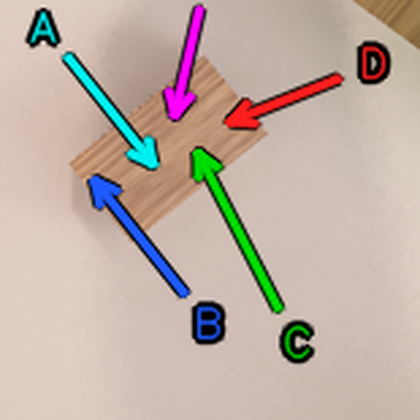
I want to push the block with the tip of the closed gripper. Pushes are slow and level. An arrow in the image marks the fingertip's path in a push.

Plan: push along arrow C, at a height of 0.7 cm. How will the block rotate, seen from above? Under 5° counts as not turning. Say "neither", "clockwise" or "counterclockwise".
counterclockwise

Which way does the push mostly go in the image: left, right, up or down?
up
